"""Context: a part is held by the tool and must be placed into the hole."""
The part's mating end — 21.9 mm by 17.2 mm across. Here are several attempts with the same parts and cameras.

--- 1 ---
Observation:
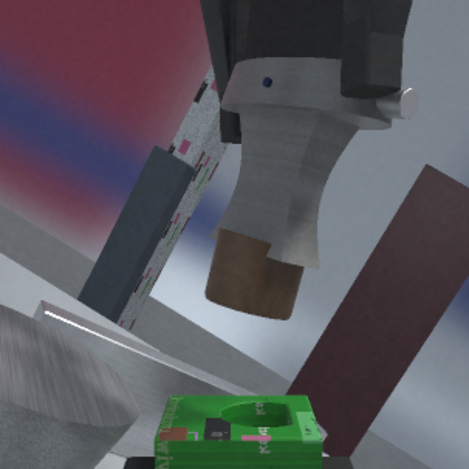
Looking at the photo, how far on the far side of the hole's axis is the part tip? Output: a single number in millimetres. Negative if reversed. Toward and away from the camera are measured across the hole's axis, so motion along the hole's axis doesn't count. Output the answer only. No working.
1
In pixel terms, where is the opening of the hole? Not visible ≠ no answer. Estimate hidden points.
(264, 413)
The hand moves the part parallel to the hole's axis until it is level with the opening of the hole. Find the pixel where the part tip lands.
(247, 412)

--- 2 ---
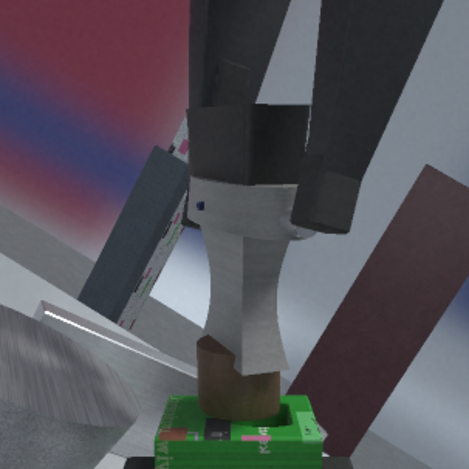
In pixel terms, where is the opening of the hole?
(264, 413)
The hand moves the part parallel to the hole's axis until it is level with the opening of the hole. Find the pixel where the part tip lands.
(241, 413)

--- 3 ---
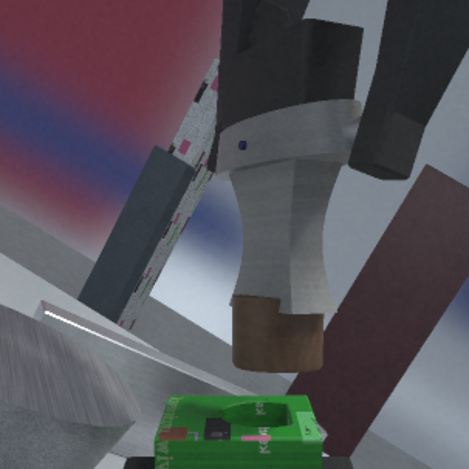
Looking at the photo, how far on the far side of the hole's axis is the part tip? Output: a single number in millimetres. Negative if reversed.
-7
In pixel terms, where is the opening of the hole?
(264, 413)
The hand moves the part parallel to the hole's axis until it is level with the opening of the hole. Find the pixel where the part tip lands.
(277, 421)

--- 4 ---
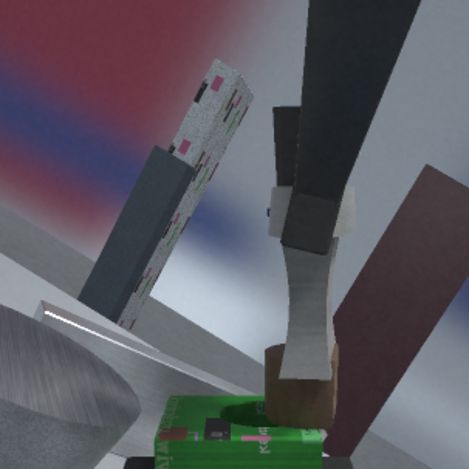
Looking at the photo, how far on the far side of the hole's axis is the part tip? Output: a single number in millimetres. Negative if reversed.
-3
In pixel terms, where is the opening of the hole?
(264, 413)
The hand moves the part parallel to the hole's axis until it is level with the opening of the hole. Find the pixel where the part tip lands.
(309, 417)

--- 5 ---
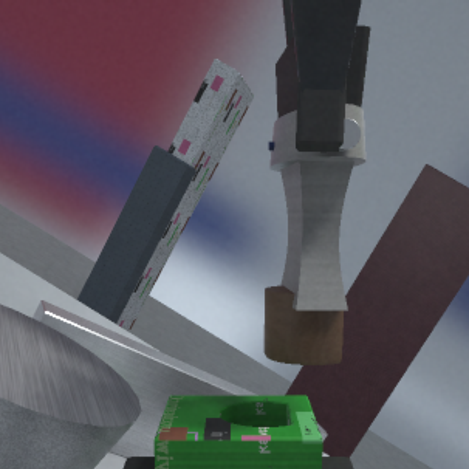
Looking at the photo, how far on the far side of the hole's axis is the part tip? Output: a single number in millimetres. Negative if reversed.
1
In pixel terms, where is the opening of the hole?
(264, 413)
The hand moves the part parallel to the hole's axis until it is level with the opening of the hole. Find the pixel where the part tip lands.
(306, 412)

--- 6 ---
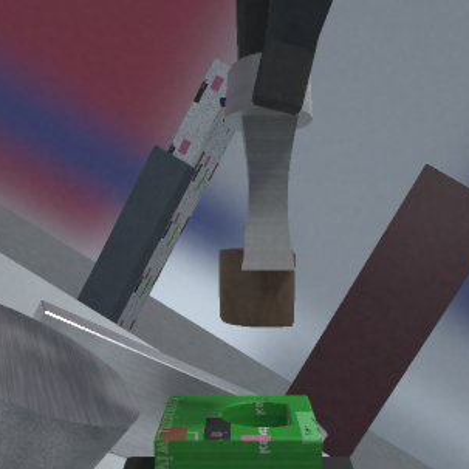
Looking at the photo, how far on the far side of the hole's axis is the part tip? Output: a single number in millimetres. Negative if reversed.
0
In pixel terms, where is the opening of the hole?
(264, 413)
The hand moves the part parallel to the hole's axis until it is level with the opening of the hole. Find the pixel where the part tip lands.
(264, 413)

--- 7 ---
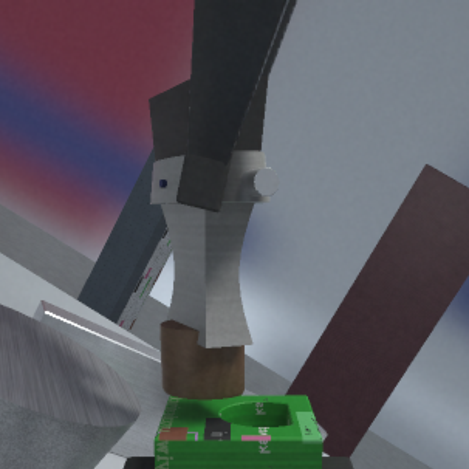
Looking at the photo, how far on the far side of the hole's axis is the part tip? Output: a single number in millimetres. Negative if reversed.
0
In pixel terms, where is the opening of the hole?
(264, 413)
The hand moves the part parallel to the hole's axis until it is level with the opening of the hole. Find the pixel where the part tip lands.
(206, 413)

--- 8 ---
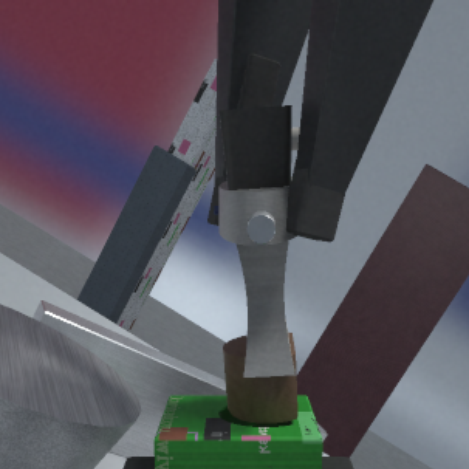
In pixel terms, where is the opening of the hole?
(264, 413)
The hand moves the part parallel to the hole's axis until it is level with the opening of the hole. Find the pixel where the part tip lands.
(271, 413)
